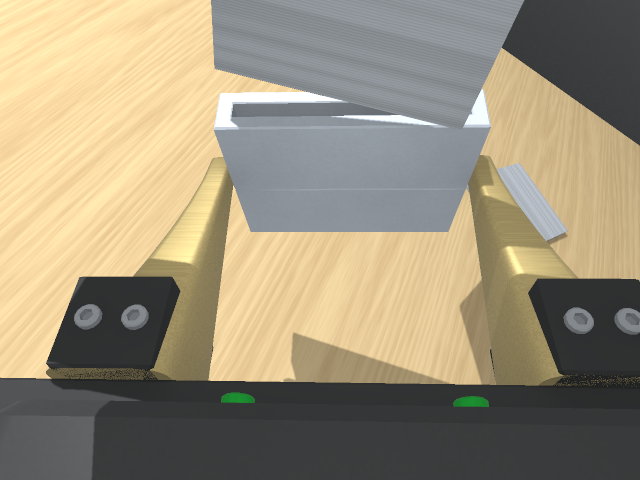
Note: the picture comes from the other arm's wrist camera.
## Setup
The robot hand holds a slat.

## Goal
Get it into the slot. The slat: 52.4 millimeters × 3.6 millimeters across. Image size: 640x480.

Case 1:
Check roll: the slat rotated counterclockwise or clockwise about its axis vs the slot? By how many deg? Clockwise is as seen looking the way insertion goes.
11° clockwise
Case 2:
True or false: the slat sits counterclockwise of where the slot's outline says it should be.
False.
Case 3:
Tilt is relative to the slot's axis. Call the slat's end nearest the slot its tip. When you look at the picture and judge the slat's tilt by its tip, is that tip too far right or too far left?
The tip is too far left.
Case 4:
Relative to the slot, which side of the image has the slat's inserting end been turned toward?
Left
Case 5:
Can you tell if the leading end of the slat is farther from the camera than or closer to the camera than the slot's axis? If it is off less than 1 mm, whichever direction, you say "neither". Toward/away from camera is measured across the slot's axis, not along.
closer
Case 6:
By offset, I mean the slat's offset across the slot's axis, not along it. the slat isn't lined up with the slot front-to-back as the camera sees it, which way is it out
forward, toward the camera
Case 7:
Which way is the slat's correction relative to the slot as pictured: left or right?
Right
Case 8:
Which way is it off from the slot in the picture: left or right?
Left
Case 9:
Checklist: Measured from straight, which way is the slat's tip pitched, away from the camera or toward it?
The tip is pitched 9° toward the camera.
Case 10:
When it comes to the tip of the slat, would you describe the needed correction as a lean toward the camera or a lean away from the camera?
Away
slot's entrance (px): x=350, y=108
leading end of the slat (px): x=339, y=95
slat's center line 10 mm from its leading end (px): x=348, y=50
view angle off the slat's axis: 56°
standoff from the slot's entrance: 5.6 mm
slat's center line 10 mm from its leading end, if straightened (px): x=338, y=55
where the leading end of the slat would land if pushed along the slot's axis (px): x=339, y=114
